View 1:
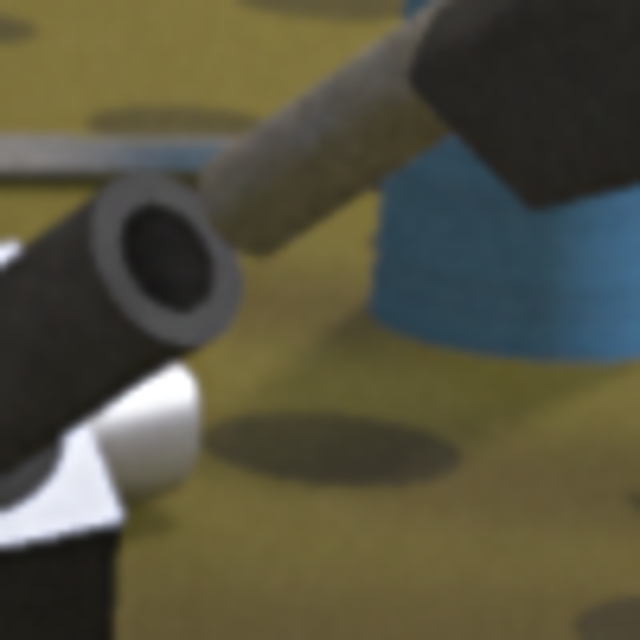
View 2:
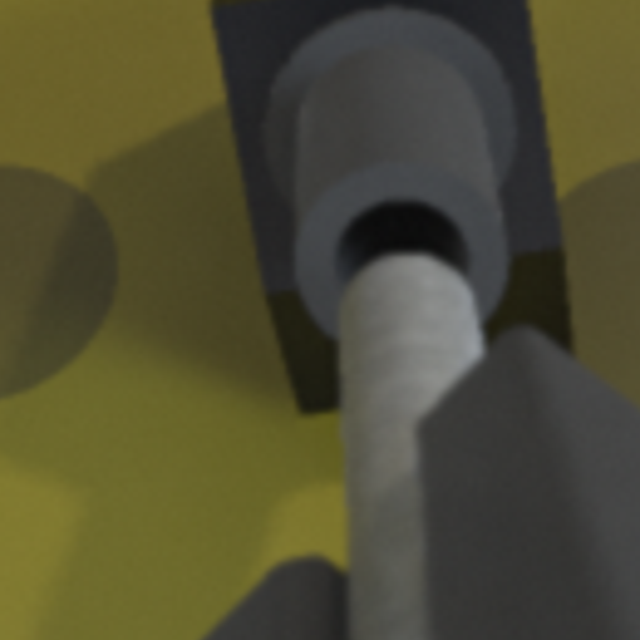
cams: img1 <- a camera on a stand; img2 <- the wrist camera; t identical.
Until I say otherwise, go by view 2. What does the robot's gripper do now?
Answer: It's lined up and straight, so guide it straight in.
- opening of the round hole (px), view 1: [167, 257]
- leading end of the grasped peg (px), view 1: [244, 204]
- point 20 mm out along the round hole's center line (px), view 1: [365, 121]
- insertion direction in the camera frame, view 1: [-0.55, 0.53, 0.65]
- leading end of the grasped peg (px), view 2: [406, 318]
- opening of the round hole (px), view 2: [401, 262]
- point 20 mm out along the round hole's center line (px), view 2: [415, 417]
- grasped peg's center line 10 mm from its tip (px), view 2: [415, 399]
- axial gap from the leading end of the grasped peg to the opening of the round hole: 8 mm
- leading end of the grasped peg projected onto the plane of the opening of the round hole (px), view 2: [401, 261]
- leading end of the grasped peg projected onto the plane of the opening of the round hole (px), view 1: [167, 257]
